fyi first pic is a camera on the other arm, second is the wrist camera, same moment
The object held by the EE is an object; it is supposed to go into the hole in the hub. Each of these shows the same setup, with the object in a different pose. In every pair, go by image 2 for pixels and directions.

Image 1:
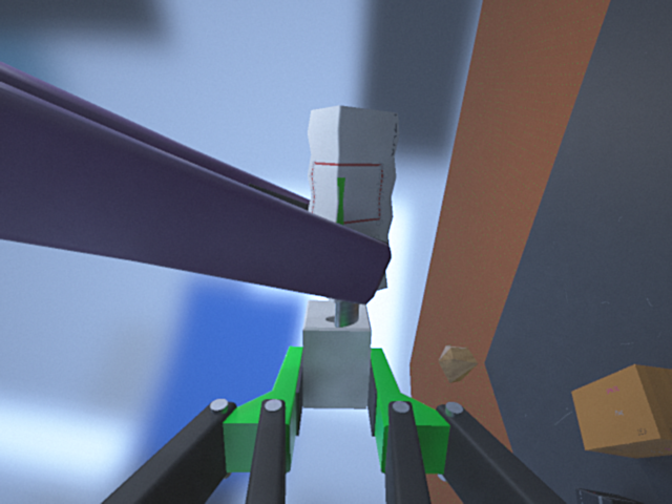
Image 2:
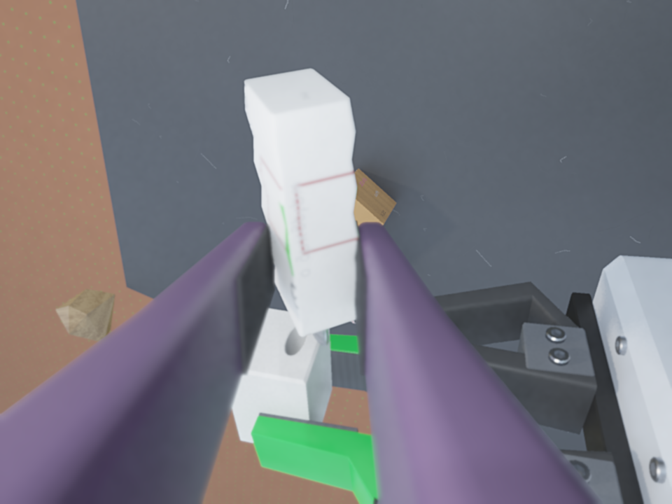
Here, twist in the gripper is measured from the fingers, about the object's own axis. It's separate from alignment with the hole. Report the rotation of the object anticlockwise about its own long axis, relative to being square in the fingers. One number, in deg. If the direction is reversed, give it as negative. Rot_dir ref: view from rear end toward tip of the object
22
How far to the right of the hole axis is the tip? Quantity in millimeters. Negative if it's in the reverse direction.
6.4
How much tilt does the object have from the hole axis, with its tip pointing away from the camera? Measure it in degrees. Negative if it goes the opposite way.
-1
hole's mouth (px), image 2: (296, 339)
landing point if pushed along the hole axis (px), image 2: (319, 338)

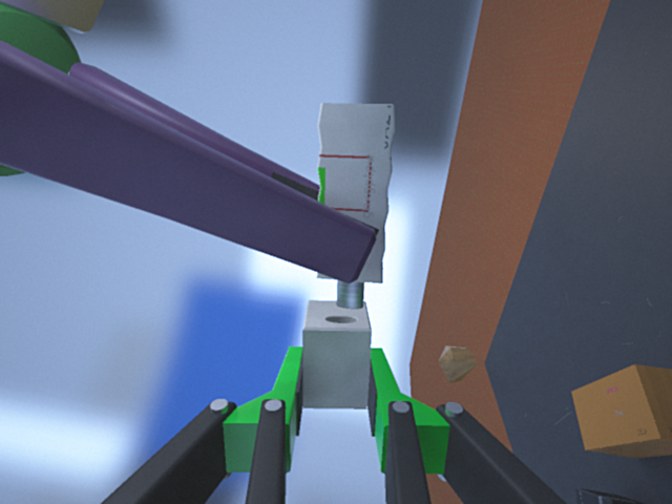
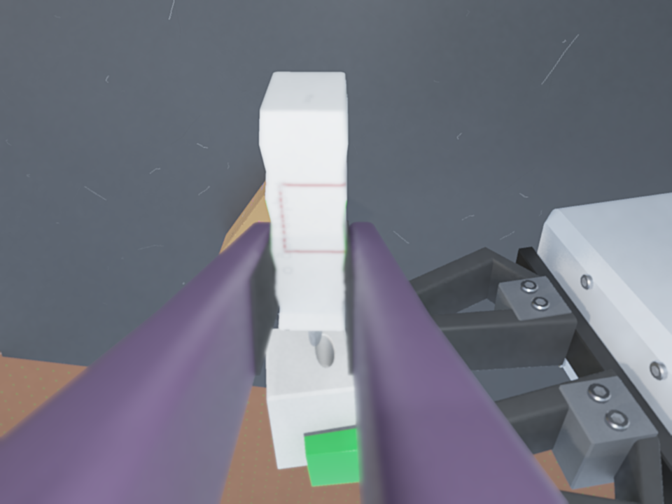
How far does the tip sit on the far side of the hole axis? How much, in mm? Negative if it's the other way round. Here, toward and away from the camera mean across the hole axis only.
2.7
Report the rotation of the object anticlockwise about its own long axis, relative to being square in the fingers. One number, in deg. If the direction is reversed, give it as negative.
-1
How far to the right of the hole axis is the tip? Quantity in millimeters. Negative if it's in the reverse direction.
-2.3
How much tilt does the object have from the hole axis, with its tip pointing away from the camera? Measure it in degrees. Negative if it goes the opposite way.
0
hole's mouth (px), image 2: (324, 350)
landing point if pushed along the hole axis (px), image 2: (315, 343)

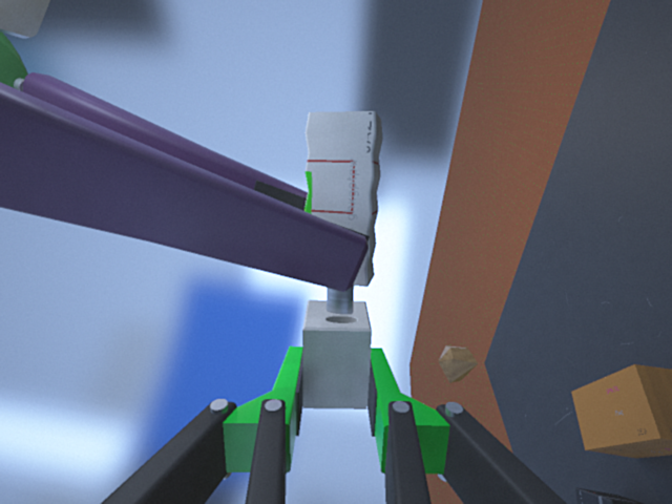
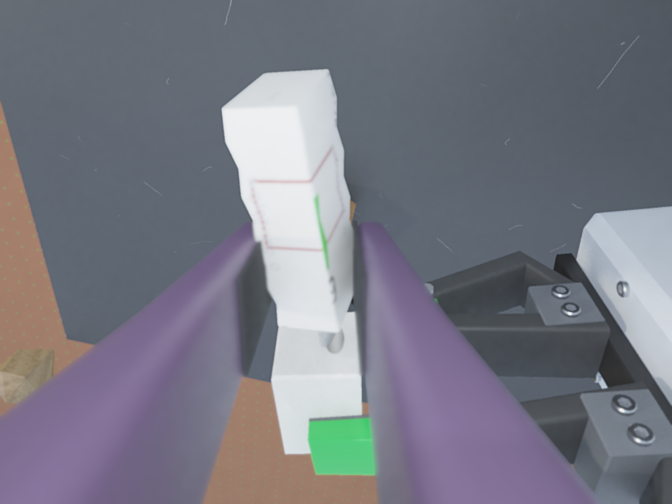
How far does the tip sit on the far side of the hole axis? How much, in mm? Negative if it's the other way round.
-0.7
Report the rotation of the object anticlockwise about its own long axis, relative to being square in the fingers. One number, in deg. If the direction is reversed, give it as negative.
-16
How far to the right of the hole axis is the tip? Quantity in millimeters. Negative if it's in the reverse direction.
-1.6
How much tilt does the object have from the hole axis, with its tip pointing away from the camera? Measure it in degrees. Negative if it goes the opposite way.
-1
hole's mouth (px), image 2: (334, 337)
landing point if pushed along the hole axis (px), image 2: (329, 339)

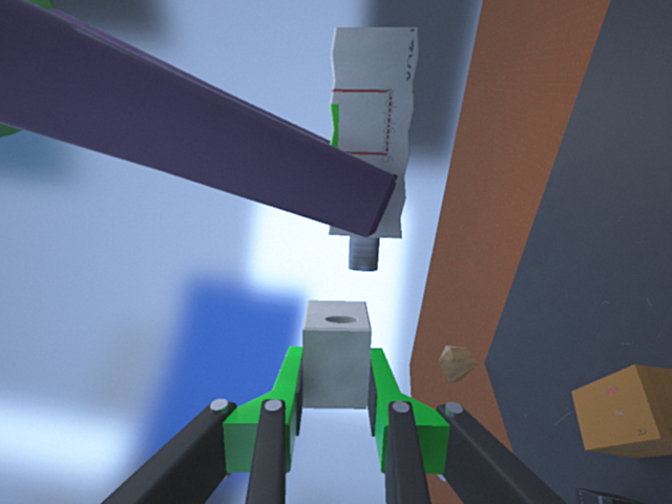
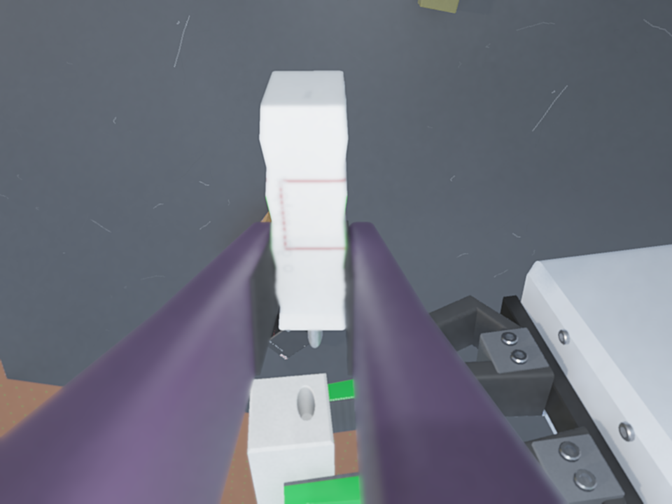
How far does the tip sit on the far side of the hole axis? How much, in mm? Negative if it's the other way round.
6.3
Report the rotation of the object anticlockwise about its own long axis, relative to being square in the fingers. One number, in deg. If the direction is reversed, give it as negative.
0
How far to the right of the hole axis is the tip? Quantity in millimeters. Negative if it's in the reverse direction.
3.5
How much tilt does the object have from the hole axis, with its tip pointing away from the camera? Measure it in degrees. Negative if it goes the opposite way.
0
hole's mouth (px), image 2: (305, 402)
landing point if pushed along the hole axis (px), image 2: (317, 383)

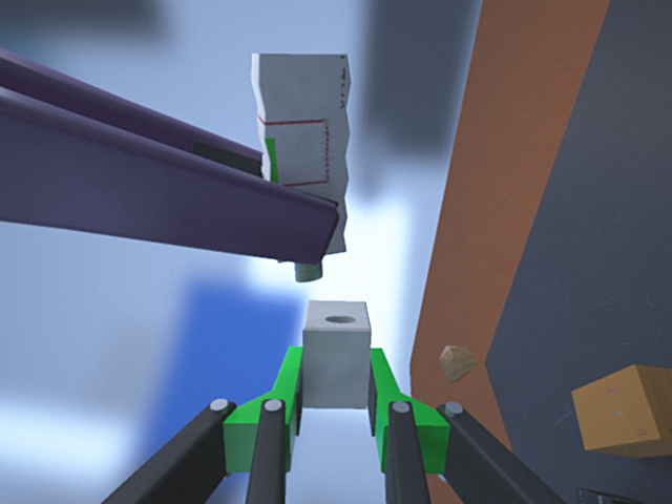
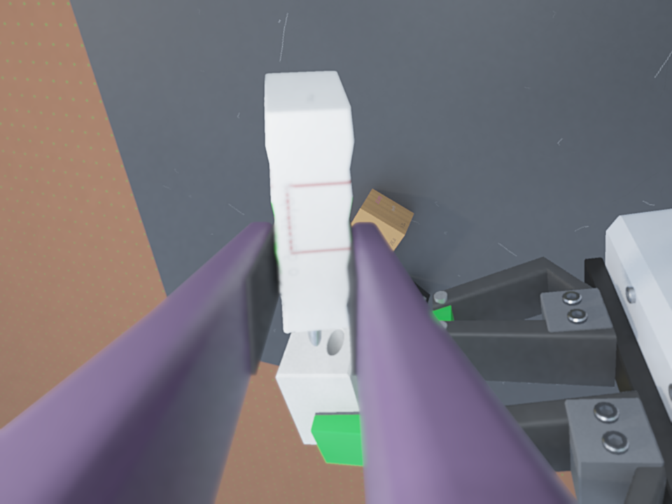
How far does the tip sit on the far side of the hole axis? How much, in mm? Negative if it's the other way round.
-10.3
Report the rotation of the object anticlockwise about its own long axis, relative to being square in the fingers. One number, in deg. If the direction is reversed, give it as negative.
7
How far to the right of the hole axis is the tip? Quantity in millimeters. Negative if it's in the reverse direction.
-4.9
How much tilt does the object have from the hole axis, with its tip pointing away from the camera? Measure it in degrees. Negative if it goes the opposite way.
7
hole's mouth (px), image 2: (335, 341)
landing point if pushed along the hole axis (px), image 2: (327, 370)
